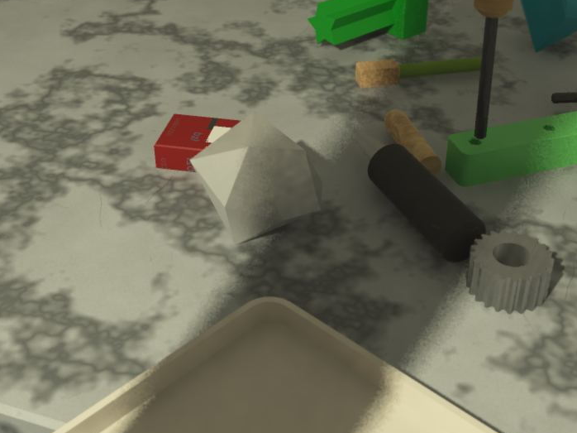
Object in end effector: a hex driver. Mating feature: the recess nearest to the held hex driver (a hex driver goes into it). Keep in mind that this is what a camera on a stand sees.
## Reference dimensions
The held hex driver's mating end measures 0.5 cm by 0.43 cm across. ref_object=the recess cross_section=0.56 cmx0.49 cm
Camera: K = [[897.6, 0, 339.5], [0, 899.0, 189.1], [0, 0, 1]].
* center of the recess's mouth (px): (475, 141)
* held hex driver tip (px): (480, 136)
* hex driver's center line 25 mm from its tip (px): (485, 81)
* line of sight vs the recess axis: 59.7°
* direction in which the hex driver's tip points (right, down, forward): [-0.01, 0.87, 0.50]
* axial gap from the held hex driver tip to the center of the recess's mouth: 4 mm
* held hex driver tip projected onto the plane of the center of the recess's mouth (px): (478, 145)

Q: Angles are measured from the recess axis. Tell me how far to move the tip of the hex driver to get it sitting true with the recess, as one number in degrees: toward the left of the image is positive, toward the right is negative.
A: 1.7°

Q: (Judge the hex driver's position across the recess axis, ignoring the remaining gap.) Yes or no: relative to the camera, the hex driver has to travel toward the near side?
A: No

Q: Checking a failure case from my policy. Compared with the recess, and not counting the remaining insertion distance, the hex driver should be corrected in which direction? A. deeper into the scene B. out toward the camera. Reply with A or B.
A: A

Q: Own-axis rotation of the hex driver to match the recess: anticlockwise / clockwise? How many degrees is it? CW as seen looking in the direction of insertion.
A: Unclear from this view: probably between 7.0° clockwise and 32.0° anticlockwise. I'd look again from closer, or from another side.

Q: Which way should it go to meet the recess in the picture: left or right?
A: Left

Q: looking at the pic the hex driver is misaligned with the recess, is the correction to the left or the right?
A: to the left

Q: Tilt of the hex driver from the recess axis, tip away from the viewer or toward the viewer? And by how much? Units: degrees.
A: 3.7° toward

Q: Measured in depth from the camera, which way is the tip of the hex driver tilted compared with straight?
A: Toward the camera
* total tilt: 4.1°
